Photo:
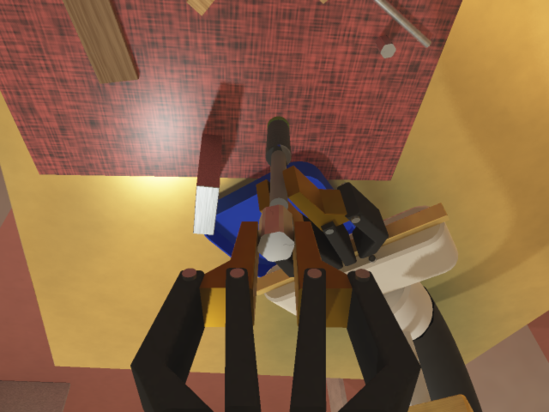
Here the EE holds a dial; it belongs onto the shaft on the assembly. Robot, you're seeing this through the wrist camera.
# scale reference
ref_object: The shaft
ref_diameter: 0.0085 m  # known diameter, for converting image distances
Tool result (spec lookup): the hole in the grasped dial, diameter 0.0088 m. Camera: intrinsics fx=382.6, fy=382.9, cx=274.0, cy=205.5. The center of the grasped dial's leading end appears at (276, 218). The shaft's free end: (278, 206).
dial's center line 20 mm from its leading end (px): (275, 246)
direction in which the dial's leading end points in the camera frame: [0.01, -0.51, 0.86]
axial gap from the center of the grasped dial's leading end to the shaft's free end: 10.0 mm
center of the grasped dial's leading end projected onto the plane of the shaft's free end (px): (276, 206)
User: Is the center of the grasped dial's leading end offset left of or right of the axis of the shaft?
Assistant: left
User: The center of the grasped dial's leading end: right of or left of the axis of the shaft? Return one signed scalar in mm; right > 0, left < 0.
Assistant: -1.3
